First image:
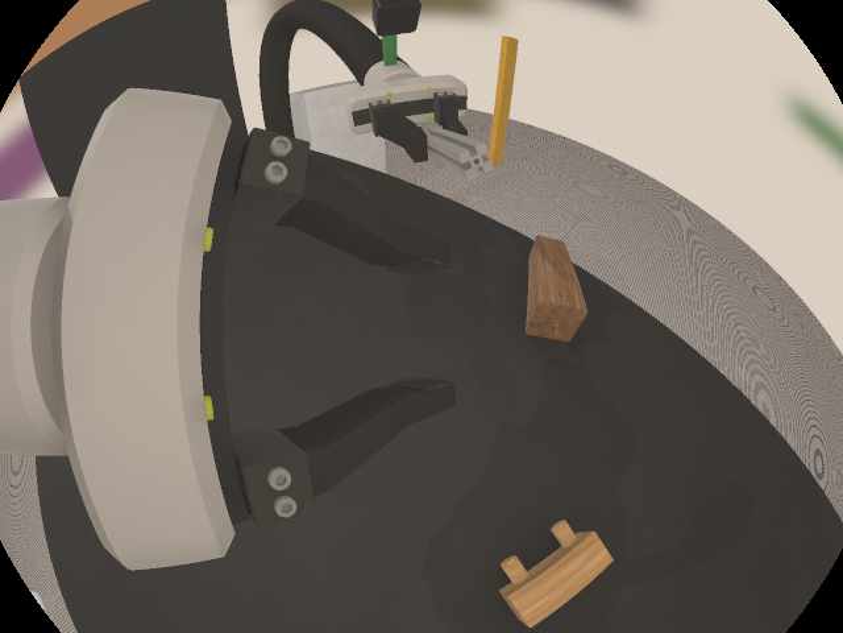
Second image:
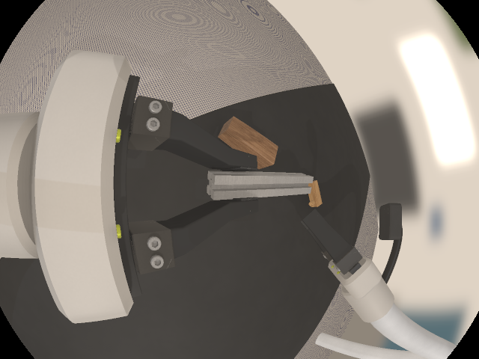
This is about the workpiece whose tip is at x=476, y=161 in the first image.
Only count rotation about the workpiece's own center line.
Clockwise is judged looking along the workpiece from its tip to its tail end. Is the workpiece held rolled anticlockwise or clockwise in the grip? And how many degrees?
17 degrees anticlockwise
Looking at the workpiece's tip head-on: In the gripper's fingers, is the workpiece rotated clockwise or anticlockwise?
anticlockwise
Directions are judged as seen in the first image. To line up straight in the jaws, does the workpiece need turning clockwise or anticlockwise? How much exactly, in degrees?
17 degrees clockwise
